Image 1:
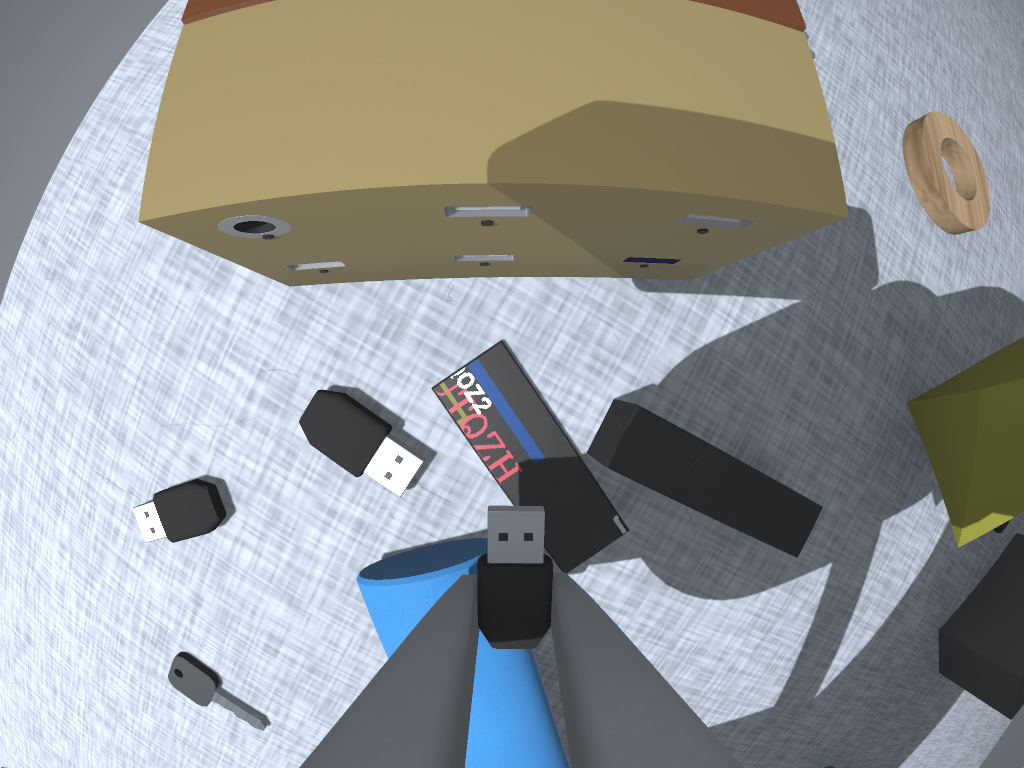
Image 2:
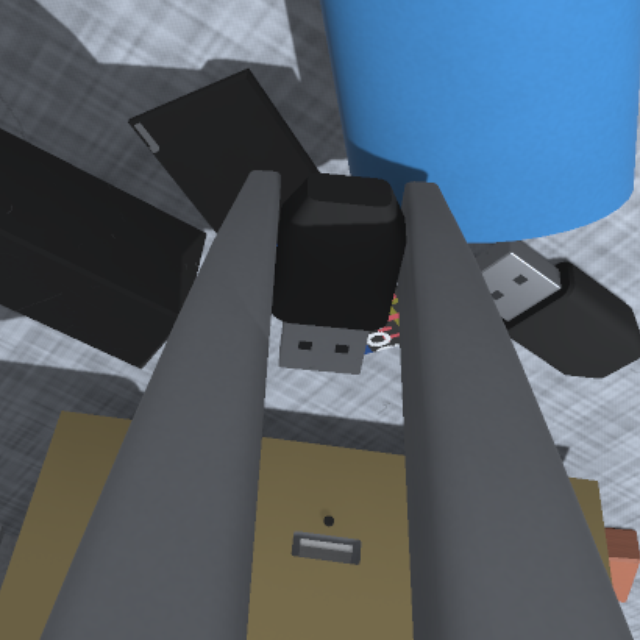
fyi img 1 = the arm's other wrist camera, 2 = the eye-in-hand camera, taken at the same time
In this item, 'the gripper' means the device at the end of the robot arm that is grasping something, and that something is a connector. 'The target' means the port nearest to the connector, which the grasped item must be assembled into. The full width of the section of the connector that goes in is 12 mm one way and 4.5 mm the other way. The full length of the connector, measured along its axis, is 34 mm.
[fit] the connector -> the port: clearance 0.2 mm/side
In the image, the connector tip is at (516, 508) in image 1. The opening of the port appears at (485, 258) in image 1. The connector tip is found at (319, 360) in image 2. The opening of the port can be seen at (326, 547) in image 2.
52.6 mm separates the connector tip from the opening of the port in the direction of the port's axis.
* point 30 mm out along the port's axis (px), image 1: (487, 402)
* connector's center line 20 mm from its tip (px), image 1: (514, 592)
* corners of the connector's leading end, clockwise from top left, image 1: (488, 505), (543, 505), (545, 511), (487, 511)
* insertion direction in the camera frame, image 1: [-0.02, -1.00, -0.04]
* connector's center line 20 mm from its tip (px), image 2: (335, 266)
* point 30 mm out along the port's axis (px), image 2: (341, 453)
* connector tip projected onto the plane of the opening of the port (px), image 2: (297, 543)
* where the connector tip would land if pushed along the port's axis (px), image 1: (510, 257)

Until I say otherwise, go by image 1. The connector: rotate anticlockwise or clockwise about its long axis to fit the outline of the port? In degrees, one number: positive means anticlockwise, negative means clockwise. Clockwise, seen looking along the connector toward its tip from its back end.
-4

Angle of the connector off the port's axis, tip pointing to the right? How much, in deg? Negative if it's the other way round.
2

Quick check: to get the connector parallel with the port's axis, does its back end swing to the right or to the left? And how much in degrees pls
2° right

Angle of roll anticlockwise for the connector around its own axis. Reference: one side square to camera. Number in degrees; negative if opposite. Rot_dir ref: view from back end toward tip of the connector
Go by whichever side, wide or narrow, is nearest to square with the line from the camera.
-1

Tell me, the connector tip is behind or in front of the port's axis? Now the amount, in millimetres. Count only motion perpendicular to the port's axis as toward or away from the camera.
0 mm

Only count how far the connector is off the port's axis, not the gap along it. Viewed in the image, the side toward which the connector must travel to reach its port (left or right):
Left

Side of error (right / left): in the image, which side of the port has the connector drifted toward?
Right
